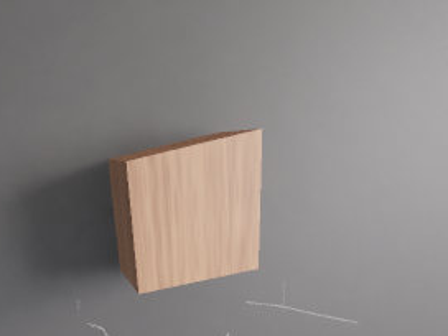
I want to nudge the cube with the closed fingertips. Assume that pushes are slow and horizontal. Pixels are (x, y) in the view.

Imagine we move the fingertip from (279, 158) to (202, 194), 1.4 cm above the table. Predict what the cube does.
It slides along with almost no turn.
